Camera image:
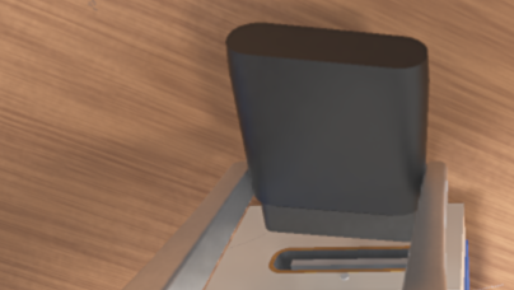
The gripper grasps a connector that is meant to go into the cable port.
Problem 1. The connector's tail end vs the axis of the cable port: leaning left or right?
Right
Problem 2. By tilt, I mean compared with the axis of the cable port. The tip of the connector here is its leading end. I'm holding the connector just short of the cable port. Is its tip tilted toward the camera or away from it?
Away from the camera.
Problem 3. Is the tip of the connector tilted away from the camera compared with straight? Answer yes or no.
yes
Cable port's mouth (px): (349,259)
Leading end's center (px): (343,227)
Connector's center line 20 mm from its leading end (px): (338,162)
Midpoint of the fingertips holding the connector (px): (342,171)
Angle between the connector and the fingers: 80.7°
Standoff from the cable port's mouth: 9.6 mm
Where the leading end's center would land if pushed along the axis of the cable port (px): (348,259)
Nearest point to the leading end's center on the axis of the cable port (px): (344,227)
